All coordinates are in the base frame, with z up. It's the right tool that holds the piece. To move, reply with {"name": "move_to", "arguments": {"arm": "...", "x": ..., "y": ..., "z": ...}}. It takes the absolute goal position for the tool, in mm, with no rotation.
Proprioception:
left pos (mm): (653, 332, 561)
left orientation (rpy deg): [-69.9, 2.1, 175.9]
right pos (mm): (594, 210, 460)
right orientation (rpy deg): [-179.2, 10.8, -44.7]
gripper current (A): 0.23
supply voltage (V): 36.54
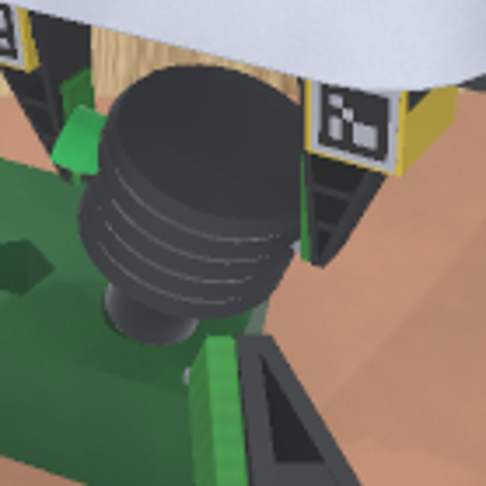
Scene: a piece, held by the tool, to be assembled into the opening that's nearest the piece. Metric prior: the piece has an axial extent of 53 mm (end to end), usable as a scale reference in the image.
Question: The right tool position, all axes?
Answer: (594, 210, 460)
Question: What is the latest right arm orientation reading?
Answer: [-179.2, 10.8, -44.7]
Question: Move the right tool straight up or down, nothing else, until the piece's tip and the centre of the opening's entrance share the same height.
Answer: {"name": "move_to", "arguments": {"arm": "right", "x": 594, "y": 210, "z": 458}}
